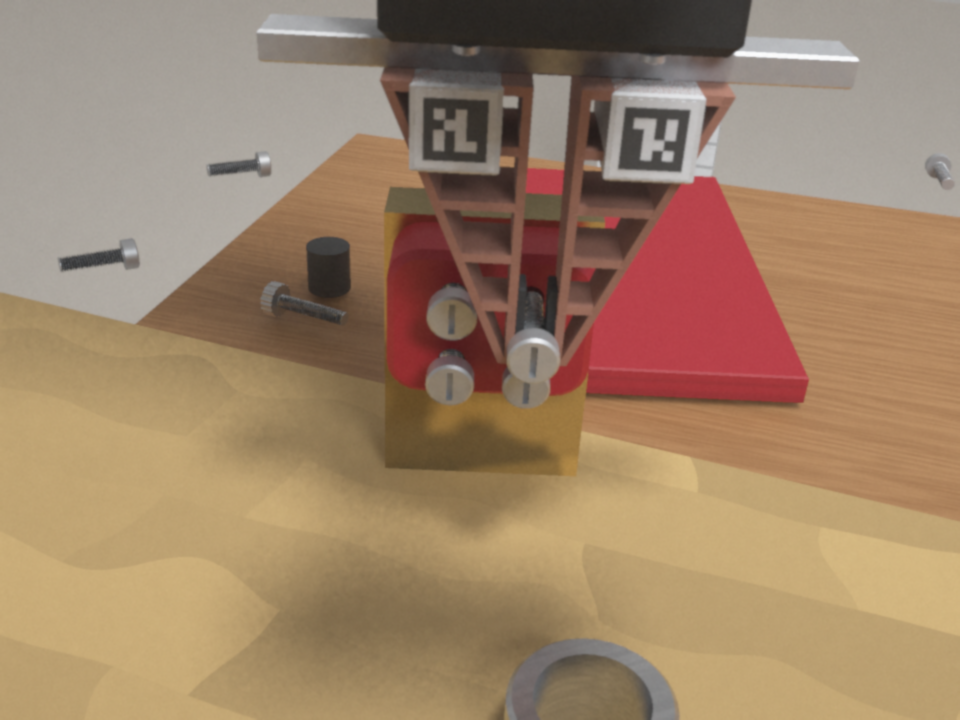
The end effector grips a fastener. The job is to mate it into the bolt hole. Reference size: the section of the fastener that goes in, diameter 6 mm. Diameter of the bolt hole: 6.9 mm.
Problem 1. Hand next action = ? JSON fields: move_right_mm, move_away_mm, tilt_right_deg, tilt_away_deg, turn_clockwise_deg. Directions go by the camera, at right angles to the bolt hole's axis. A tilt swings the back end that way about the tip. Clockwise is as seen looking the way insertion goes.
{"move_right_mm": 0.1, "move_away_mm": -0.2, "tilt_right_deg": 0, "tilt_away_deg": 0, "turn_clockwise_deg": 0}
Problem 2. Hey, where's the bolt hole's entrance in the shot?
[530, 298]
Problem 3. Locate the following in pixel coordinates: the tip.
[530, 301]
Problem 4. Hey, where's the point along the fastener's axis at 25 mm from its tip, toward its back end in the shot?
[533, 356]
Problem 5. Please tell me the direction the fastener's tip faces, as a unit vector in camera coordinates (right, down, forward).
[0.02, -0.52, 0.85]
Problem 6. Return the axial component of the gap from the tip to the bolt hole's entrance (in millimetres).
1 mm
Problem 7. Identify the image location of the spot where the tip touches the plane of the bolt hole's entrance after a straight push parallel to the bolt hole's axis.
[530, 299]
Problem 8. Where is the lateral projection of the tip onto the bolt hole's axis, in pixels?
[530, 301]
